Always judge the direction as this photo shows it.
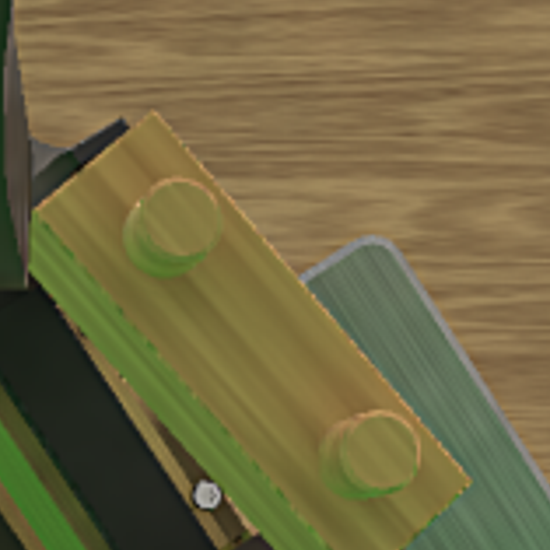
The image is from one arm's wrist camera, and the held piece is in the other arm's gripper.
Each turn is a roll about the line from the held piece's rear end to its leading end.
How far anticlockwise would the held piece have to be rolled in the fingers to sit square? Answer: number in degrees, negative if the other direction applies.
-8
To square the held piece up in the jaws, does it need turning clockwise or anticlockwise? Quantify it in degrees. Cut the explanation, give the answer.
8° clockwise
